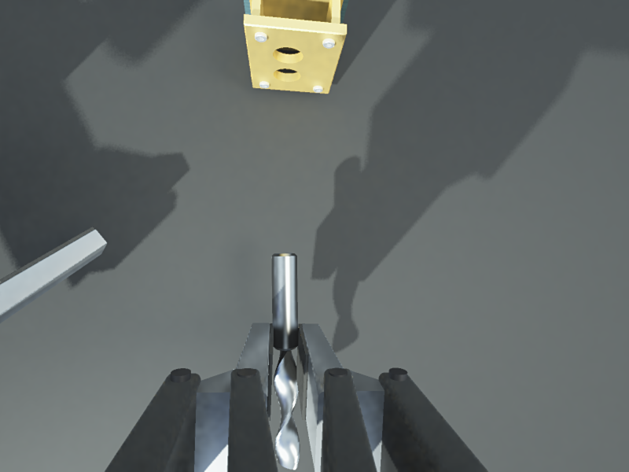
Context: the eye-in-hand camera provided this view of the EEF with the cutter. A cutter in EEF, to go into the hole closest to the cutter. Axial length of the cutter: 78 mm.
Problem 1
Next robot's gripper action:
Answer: Swing the cutter's rear end 3 deg left and 3 deg towards the camera, pivoting on its leading end. Shift the cutter 1.5 mm left. Then slide it straight in.
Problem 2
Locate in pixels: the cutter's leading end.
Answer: [284, 253]
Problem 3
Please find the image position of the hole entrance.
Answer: [287, 55]
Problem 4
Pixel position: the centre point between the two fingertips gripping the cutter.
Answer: [284, 349]
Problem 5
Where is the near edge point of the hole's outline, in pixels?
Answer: [288, 47]
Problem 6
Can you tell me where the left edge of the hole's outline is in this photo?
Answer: [272, 54]
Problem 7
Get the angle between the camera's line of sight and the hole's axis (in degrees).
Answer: 62 deg
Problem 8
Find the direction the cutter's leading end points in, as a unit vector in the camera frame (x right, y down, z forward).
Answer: [-0.02, -1.00, 0.01]
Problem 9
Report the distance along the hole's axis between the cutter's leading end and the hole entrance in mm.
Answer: 76.2 mm
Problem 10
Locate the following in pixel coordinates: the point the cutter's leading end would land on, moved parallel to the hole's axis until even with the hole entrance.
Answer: [291, 55]
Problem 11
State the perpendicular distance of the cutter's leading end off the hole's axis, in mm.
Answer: 1.6 mm
